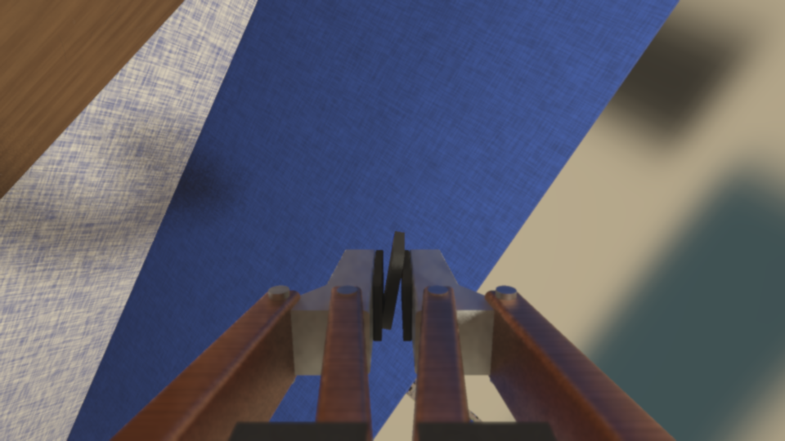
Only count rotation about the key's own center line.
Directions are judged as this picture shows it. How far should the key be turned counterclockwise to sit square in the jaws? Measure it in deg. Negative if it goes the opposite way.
9.1

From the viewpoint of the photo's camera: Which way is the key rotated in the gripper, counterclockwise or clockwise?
Clockwise

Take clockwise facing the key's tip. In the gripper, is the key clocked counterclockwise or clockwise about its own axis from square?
Counterclockwise
